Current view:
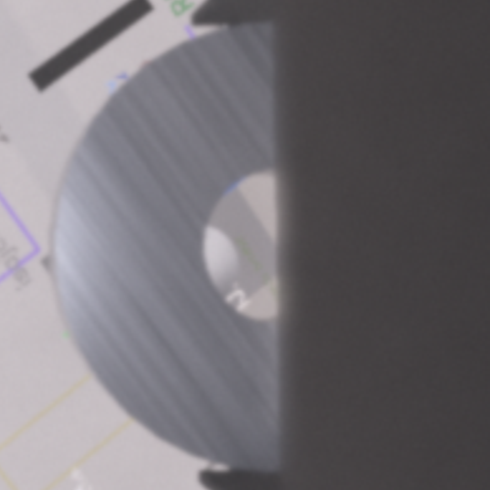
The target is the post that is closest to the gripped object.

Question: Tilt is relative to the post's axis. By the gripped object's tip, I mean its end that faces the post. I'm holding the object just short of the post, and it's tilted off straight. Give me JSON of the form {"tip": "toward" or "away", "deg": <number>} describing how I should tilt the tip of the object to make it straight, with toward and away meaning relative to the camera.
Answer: {"tip": "toward", "deg": 8}

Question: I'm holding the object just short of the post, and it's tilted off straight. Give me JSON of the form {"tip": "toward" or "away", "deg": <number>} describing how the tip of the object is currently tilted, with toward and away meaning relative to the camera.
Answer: {"tip": "away", "deg": 8}

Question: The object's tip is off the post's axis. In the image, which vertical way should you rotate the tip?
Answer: Up

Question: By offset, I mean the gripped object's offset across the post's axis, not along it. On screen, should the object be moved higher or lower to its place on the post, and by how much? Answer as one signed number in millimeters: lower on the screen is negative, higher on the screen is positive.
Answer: -3.9 mm

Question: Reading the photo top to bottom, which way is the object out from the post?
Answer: Toward the top

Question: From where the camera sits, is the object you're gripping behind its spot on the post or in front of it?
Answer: Behind
